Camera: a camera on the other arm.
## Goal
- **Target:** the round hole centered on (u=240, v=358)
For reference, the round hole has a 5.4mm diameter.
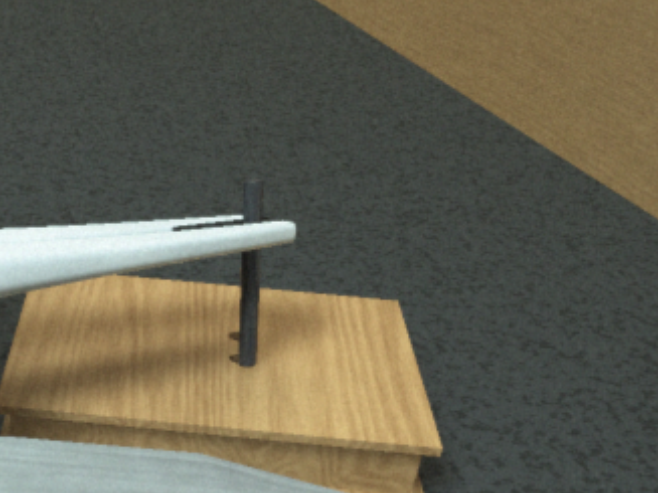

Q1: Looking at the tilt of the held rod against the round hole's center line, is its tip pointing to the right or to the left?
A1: Right

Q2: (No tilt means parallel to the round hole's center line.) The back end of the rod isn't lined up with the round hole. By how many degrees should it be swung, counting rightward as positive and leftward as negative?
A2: +8°

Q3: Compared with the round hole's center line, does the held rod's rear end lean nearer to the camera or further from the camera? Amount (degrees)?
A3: Further, 13°

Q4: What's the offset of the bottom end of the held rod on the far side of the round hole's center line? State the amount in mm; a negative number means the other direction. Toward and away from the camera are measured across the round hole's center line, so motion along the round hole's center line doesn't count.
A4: -4.5
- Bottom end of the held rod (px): [247, 365]
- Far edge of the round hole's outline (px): [240, 353]
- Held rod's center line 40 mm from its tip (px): [253, 197]
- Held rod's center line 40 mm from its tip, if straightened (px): [275, 207]
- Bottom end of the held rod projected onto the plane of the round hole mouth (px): [246, 367]
